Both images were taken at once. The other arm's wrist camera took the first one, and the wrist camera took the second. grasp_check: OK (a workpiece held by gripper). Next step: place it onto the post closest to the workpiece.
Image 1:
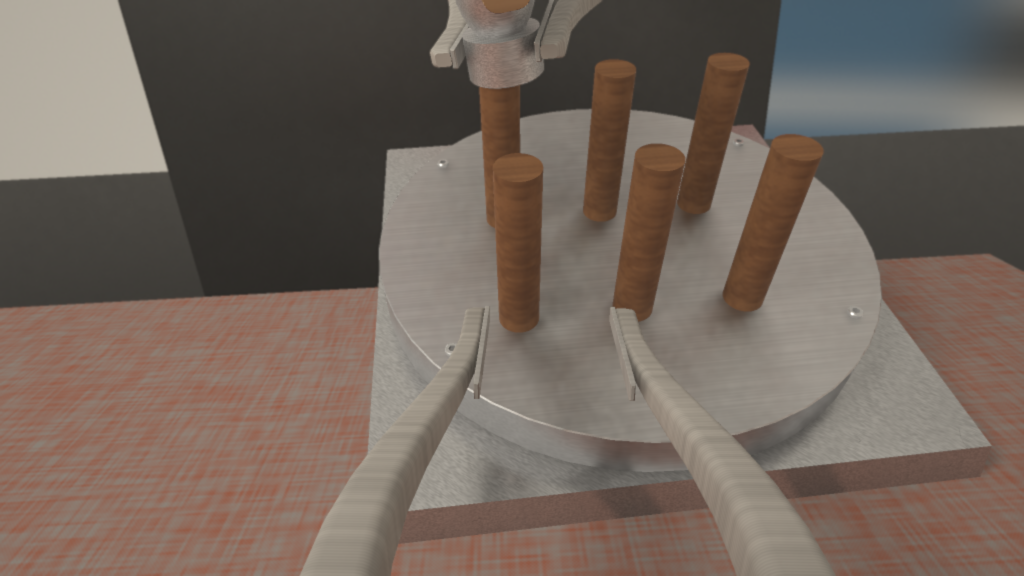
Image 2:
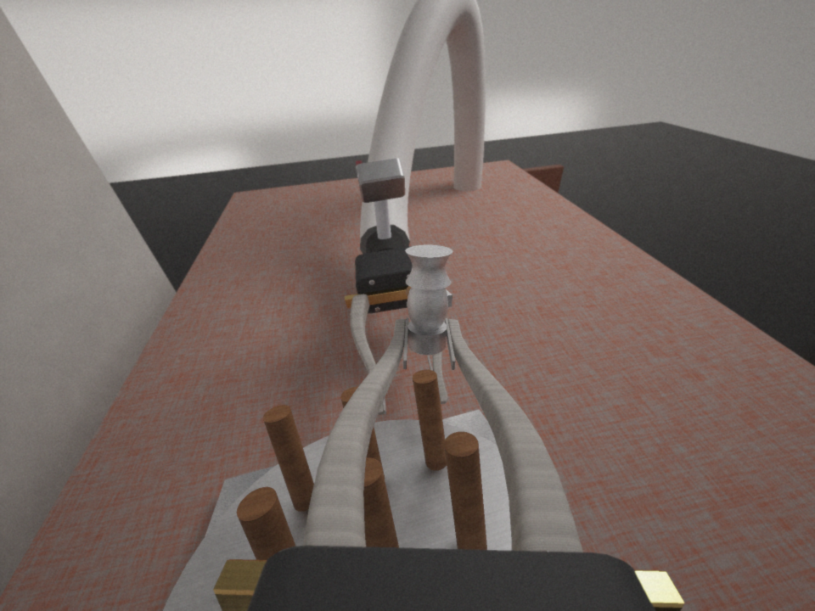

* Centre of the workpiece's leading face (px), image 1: (507, 73)
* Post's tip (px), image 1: (517, 167)
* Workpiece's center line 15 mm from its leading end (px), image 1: (498, 12)
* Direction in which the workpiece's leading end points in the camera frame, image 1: [0.13, 0.76, 0.63]
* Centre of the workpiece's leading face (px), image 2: (426, 345)
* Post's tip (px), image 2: (424, 376)
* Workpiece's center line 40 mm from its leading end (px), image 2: (428, 270)
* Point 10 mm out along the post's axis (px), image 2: (422, 360)
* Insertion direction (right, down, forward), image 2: [0.14, 0.93, 0.34]
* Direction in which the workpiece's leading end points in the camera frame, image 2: [0.00, 0.91, 0.41]
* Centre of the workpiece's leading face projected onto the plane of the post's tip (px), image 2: (431, 383)
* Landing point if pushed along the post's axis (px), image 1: (508, 150)
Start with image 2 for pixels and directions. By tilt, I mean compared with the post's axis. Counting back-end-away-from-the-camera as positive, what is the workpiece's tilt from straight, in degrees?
-4 degrees
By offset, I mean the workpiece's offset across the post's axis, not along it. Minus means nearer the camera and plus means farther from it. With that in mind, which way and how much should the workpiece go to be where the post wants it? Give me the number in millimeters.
+8 mm
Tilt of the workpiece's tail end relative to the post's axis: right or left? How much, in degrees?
Right, 8°
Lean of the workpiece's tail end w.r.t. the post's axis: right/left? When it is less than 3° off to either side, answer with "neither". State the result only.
Right
